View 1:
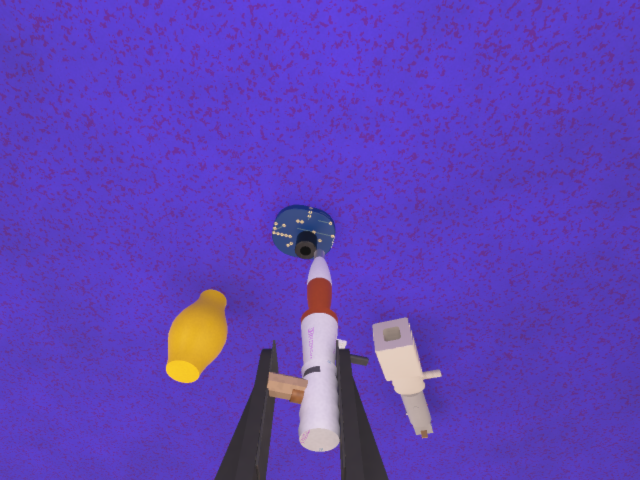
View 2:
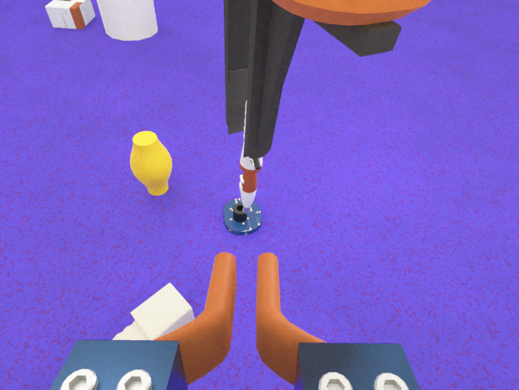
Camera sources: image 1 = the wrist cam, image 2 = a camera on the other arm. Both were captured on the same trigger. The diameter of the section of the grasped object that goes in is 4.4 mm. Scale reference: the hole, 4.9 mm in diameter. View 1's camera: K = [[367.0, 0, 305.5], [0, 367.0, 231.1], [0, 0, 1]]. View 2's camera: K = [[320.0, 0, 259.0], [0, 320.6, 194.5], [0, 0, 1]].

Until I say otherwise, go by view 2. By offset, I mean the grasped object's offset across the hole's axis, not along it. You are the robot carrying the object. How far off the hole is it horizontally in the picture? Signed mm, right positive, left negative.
+3.8 mm
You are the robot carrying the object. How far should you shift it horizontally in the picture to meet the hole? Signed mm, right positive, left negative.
-3.8 mm
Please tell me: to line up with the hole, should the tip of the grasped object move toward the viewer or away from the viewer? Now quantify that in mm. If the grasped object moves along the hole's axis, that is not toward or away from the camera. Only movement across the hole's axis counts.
Away, 4.8 mm
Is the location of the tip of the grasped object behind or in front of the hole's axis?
In front
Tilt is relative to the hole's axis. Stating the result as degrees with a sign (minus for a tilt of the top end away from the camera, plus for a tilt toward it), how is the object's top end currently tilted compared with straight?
+2°
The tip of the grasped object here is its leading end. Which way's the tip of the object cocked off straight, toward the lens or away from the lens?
Away
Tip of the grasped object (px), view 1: [319, 250]
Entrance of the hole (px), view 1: [305, 250]
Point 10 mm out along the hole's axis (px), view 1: [303, 264]
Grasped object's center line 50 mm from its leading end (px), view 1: [319, 339]
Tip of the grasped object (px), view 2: [246, 212]
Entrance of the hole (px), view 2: [240, 208]
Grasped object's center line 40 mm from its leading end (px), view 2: [250, 168]
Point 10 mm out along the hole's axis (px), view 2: [240, 197]
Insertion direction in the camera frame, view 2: [-0.06, 0.66, 0.75]
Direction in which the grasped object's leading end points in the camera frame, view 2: [-0.09, 0.64, 0.77]
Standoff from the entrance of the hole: 1.5 mm
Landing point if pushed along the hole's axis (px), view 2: [246, 214]
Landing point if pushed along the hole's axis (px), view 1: [319, 248]
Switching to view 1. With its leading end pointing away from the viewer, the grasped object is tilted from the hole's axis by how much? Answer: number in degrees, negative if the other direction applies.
1
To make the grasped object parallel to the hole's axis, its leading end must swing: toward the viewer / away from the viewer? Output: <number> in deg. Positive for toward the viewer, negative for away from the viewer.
1
